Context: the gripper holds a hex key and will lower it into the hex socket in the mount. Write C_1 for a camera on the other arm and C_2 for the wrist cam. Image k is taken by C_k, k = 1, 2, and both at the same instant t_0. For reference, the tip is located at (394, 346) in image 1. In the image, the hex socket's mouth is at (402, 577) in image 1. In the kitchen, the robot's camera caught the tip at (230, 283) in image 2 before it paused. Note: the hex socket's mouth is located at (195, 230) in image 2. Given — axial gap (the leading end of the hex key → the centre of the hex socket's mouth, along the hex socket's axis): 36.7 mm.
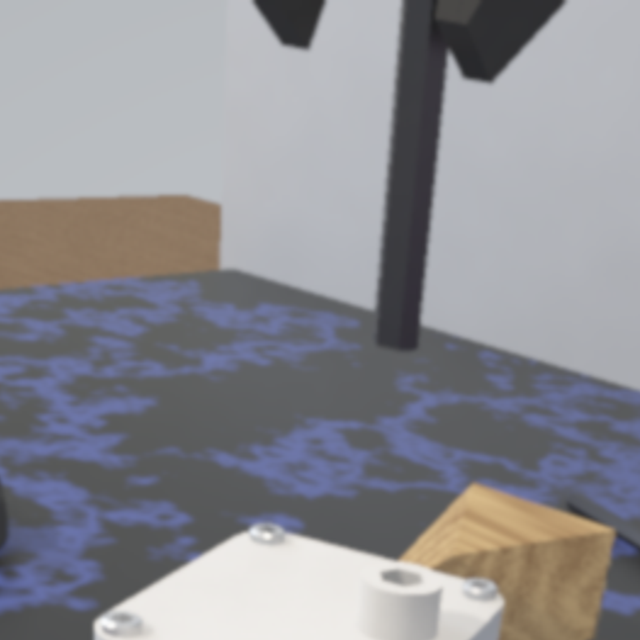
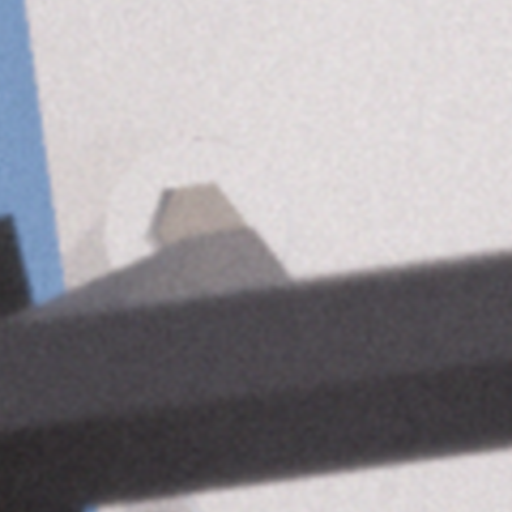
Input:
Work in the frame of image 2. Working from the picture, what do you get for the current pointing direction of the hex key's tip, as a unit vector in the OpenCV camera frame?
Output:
[0.00, 0.02, 1.00]
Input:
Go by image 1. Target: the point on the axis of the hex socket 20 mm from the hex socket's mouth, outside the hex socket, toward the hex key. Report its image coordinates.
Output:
(414, 462)
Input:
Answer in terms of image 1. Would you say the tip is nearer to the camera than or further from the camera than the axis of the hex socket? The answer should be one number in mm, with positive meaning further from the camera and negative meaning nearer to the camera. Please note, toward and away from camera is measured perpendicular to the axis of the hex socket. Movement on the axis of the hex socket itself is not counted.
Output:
4.3
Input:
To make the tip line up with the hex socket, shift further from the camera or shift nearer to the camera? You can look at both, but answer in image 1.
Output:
nearer
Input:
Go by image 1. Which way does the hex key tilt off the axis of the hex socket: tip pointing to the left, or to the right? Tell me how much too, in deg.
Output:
0°
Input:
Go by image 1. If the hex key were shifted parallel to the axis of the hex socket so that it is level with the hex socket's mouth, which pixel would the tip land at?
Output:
(374, 564)
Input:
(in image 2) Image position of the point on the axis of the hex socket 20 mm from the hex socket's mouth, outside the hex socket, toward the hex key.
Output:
(162, 245)
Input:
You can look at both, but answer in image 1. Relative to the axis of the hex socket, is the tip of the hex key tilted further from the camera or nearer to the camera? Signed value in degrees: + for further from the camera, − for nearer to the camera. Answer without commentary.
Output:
0
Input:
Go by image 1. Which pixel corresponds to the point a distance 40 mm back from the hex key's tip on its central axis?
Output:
(422, 56)
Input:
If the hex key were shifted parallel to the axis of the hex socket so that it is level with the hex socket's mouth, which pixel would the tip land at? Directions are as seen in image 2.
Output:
(276, 248)
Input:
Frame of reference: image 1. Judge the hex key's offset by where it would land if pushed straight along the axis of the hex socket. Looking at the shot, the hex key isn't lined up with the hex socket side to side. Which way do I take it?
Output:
Right
